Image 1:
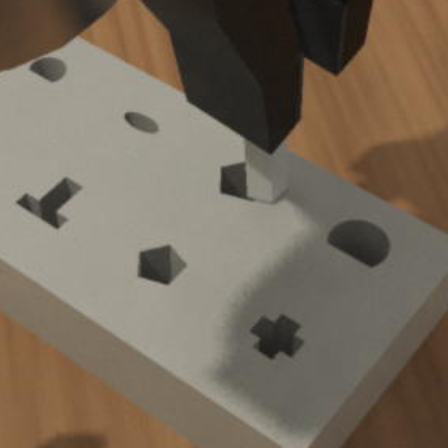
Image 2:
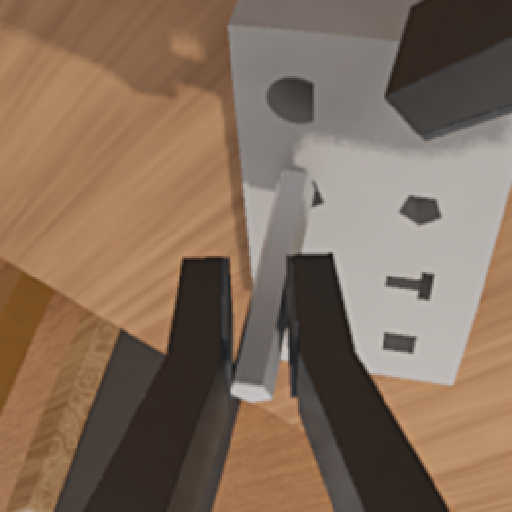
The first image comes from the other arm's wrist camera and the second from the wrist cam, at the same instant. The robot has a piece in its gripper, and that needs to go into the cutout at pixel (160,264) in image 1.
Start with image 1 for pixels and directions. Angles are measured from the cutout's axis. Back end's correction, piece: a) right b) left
a
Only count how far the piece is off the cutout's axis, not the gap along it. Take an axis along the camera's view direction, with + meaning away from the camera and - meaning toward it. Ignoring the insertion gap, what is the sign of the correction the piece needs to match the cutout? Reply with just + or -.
-
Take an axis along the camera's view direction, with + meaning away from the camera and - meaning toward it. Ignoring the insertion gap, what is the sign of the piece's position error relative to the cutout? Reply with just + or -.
+
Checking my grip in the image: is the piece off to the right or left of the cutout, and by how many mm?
Right, 21.1 mm
